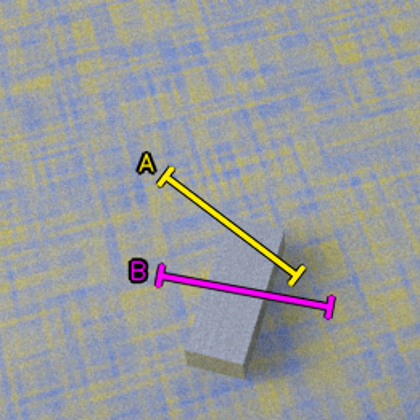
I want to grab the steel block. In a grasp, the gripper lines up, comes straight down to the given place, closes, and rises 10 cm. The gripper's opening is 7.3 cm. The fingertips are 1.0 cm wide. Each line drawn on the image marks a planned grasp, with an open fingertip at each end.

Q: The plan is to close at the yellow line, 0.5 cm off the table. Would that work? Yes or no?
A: No
